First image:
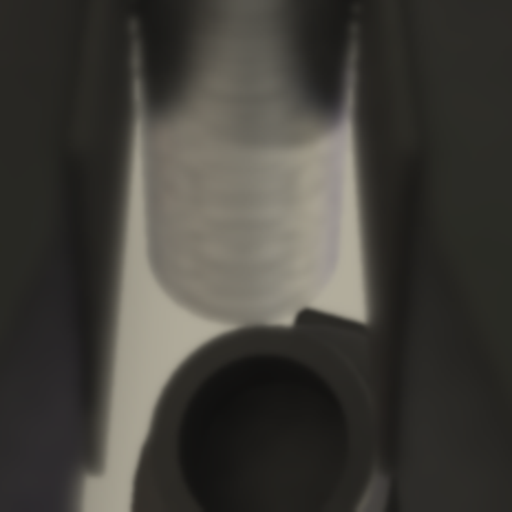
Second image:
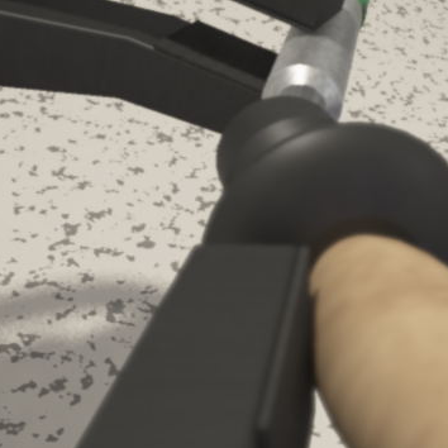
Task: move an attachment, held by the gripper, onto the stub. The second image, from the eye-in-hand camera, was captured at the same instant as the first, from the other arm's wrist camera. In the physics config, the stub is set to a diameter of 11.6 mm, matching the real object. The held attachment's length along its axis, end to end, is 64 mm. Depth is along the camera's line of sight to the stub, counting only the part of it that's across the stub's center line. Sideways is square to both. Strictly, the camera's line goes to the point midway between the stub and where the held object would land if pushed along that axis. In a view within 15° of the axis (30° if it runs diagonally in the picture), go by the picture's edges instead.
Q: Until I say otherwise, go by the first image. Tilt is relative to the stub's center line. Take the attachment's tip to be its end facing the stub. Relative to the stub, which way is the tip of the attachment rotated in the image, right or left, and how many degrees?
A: Left, 7.5 degrees

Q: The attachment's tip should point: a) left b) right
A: b

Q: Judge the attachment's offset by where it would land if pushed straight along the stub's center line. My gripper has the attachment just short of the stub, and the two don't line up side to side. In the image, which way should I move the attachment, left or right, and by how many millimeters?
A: Left, 1.4 mm

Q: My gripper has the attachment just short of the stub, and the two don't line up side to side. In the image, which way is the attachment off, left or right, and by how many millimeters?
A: Right, 1.4 mm

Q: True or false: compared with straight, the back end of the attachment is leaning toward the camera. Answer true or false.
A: false

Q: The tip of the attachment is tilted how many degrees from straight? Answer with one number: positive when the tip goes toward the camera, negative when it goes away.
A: +19.7°
